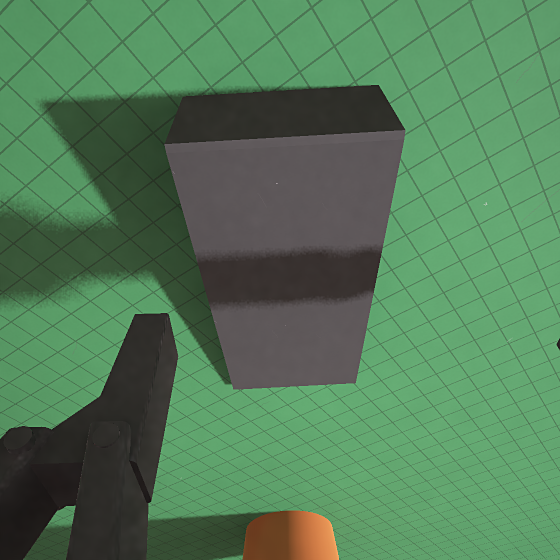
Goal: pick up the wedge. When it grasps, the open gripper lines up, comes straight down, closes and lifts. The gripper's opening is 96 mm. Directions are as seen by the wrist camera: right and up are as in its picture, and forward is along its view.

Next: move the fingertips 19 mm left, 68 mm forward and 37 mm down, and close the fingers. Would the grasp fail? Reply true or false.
true

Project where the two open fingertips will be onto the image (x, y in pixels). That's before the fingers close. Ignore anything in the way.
[163, 411] and [410, 403]
